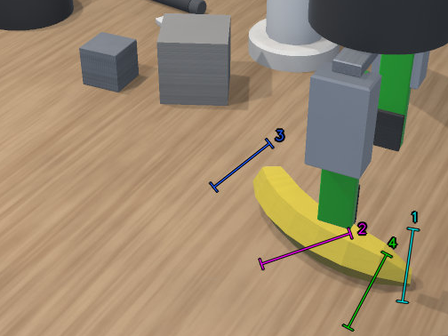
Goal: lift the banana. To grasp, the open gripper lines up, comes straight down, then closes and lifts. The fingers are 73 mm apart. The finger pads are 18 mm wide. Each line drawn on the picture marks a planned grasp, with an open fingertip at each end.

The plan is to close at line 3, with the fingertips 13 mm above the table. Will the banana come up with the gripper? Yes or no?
No
